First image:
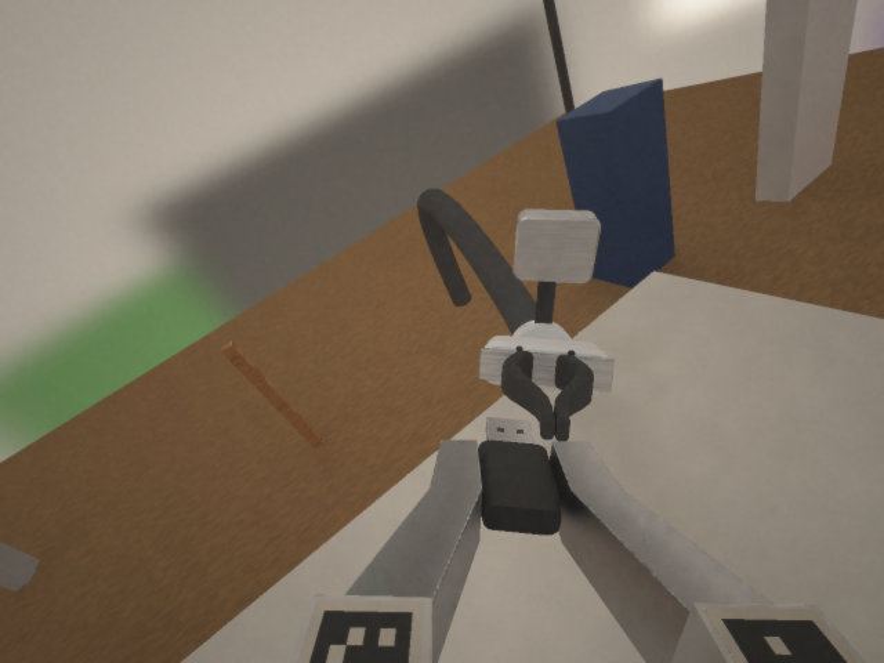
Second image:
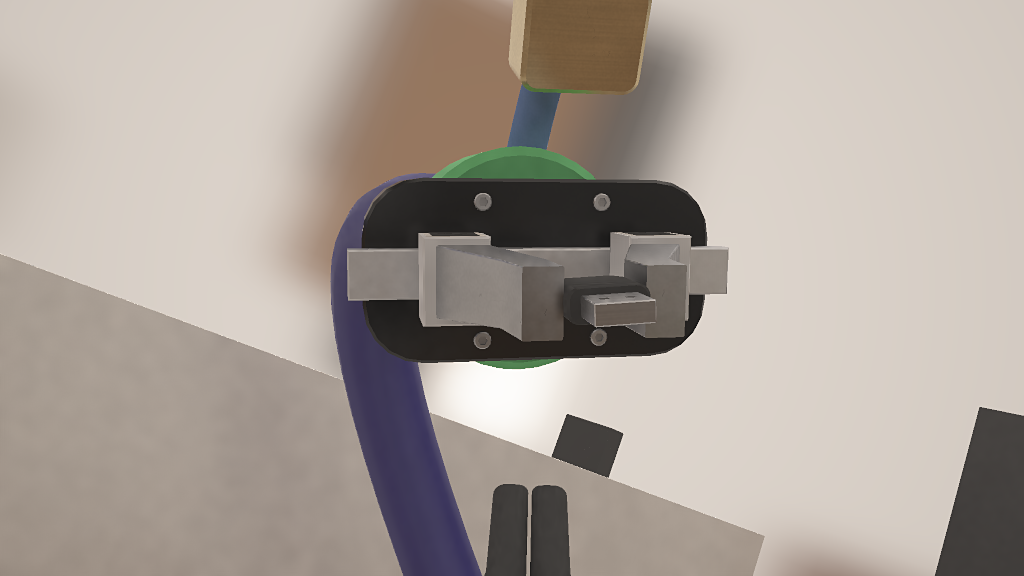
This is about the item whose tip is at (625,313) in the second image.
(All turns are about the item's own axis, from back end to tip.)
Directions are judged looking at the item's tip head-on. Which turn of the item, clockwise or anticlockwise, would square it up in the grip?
Clockwise
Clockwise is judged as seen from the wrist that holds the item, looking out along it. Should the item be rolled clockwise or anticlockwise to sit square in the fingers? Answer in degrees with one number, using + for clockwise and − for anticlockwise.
-3
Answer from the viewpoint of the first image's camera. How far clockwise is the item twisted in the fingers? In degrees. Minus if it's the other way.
3
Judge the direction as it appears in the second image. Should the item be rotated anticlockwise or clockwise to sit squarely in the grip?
Clockwise
